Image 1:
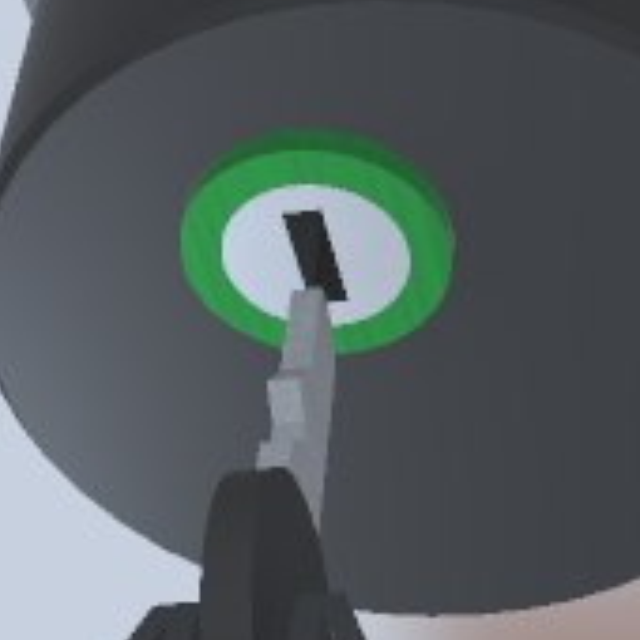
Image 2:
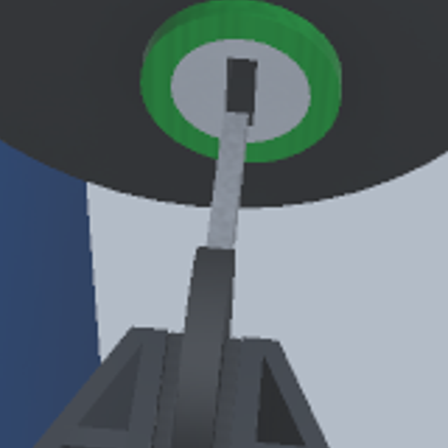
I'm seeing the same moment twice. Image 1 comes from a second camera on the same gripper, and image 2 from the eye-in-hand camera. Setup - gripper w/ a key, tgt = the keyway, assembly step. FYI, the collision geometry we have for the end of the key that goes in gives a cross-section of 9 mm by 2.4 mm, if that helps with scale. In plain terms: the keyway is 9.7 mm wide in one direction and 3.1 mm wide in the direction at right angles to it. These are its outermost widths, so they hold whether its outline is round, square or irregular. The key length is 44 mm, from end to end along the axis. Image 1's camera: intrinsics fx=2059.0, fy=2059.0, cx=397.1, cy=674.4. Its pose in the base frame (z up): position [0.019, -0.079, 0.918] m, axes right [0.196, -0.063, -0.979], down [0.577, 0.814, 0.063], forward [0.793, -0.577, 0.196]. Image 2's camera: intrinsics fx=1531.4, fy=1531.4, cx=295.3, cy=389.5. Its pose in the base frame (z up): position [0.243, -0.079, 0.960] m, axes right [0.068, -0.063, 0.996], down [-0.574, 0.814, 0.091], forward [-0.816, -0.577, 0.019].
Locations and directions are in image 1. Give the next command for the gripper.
It's lined up and straight, so guide it straight in.
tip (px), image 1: x=310, y=301
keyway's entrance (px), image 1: x=315, y=257
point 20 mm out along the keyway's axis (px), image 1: x=292, y=447
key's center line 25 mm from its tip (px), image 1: x=282, y=552
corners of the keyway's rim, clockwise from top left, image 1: x=281, y=213, x=321, y=208, x=348, y=300, x=310, y=303
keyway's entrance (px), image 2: x=240, y=92
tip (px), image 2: x=236, y=123
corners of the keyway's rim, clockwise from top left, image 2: x=227, y=57, x=257, y=59, x=253, y=126, x=224, y=123
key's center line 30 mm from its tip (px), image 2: x=207, y=350
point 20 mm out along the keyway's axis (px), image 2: x=223, y=233
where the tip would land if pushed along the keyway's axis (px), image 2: x=240, y=91
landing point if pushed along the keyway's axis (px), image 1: x=316, y=258
